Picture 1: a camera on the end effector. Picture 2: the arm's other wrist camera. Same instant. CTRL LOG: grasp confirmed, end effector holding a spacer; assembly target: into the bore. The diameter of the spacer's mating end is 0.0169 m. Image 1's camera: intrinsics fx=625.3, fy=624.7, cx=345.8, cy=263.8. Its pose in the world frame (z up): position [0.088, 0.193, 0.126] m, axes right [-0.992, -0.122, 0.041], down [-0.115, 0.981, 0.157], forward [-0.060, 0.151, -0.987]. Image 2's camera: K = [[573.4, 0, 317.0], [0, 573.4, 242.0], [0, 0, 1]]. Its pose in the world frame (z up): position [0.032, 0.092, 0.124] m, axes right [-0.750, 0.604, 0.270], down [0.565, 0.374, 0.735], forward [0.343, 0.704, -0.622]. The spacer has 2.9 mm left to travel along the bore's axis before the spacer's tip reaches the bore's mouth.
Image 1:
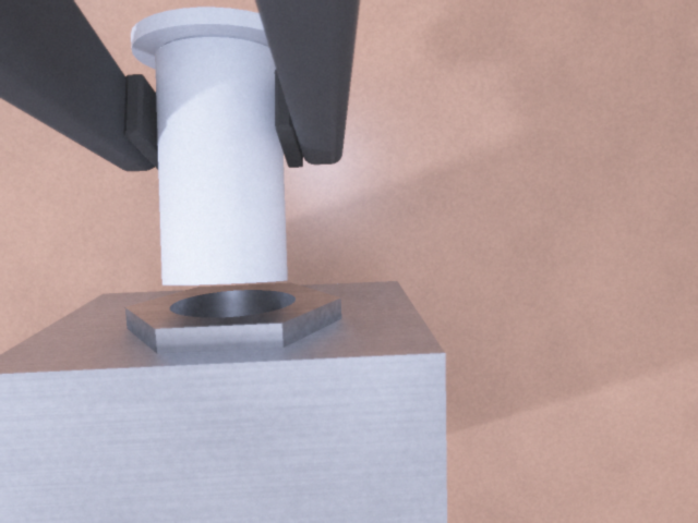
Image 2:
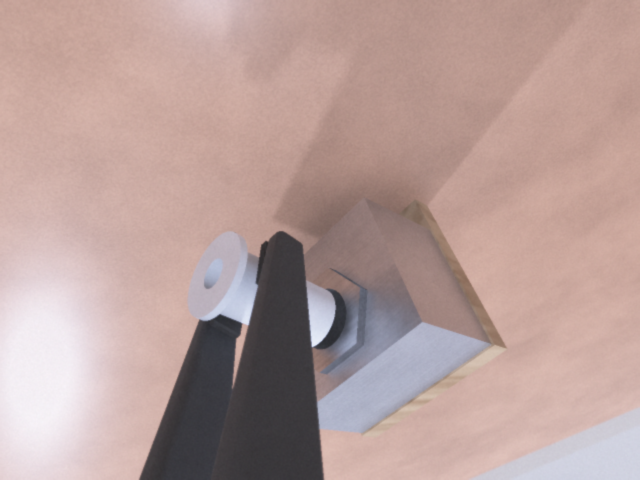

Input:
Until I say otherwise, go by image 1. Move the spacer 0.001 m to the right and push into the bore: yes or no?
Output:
No. Tilt the spacer's rear end 9° nearer to the camera, pivoting on its tip. Then make that move, and slide it straight in.
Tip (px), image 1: (226, 282)
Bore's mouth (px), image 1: (233, 302)
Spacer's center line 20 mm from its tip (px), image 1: (221, 137)
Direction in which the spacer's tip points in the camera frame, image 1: [0.03, 1.00, 0.00]
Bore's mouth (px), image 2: (323, 318)
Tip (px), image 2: (314, 318)
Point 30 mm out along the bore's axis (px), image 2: (237, 294)
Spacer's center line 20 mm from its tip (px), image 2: (256, 292)
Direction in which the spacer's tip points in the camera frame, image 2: [0.74, 0.40, 0.54]
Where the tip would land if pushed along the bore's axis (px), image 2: (321, 320)
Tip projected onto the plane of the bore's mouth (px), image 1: (227, 302)
